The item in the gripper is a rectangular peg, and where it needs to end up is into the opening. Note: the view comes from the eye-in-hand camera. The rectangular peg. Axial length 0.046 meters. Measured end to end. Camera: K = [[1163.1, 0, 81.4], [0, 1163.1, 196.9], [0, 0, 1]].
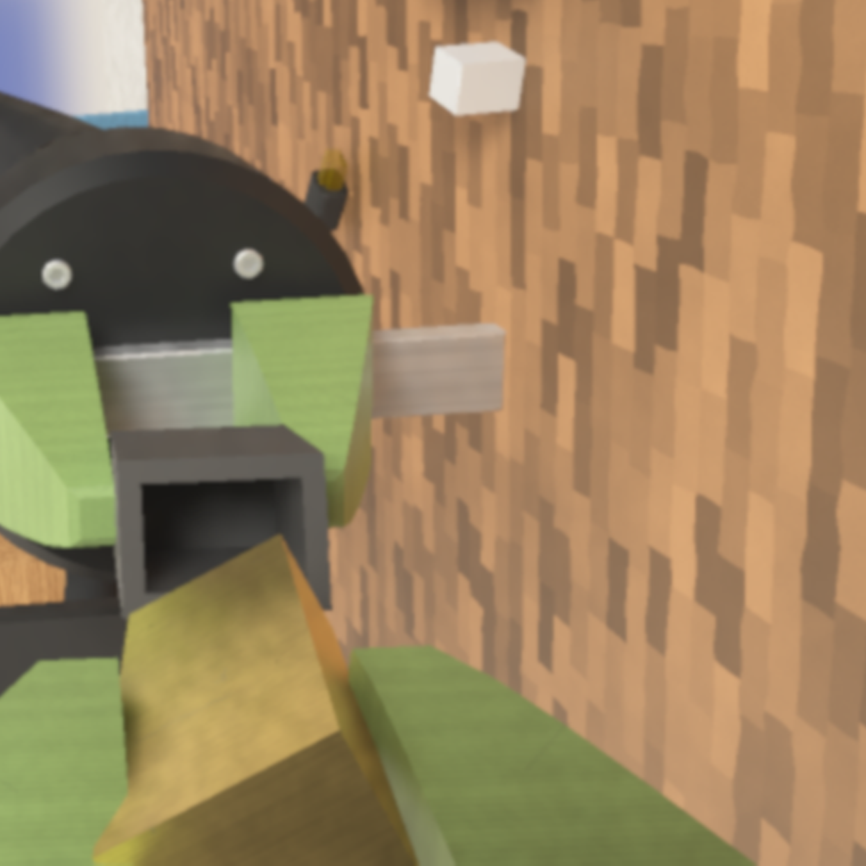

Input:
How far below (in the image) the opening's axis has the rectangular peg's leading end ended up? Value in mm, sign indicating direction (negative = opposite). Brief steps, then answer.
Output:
Tip at (230, 622), opening at (223, 535)
Gap along the axis ≈ 24.1 mm
Pushed straight in, it lands at (205, 563)
Its miss has a component of 27.9 px down in the image
Scale that way ≈ 8.46 px/mm
Offset = 27.9 / 8.46 = 3.3 mm
Answer: +3.3
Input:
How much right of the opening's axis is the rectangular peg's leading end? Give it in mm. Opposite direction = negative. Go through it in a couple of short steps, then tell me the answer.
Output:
Tip at (230, 622), opening at (223, 535)
Gap along the axis ≈ 24.1 mm
Pushed straight in, it lands at (205, 563)
Its miss has a component of 19.1 px left
Scale that way ≈ 8.31 px/mm
Offset = 19.1 / 8.31 = 2.3 mm
Answer: -2.3
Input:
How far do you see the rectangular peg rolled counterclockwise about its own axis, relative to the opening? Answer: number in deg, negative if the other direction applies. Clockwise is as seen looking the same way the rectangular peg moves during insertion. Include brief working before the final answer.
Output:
Across its tip, its midline runs from (155, 662) to (306, 581)
Matched to the opening, that would run from (144, 623) to (318, 621)
So it's rolled about 27° counterclockwise
Answer: +27
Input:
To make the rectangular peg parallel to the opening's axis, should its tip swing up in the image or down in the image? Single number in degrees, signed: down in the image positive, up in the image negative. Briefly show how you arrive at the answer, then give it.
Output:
Tip at (230, 622)
30 mm back along its center line: (245, 757)
If it were straight, that would be at (282, 741)
The difference has a component of 17.0 px down in the image
At about 13.95 px/mm, that's 17.0 / 13.95 = 1.2 mm
Its back end leans asin(1.2 / 30) = 2° that way, so its tip points up in the image
Answer: +2
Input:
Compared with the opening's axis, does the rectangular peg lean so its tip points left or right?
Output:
Right
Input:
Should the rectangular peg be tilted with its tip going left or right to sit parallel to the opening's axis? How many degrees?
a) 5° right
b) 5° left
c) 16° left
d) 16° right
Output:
b
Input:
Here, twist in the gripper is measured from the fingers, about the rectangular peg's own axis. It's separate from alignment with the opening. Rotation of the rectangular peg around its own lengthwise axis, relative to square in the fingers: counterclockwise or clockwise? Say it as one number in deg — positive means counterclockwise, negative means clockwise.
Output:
+27
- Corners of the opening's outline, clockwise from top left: (140, 483), (302, 477), (307, 587), (145, 593)
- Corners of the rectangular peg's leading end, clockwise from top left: (129, 614), (279, 533), (333, 629), (181, 710)
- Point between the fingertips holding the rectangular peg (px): (233, 686)
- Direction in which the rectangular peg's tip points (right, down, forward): [0.09, 0.03, 1.00]
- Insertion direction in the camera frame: [0.00, 0.07, 1.00]
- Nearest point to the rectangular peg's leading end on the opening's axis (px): (253, 588)
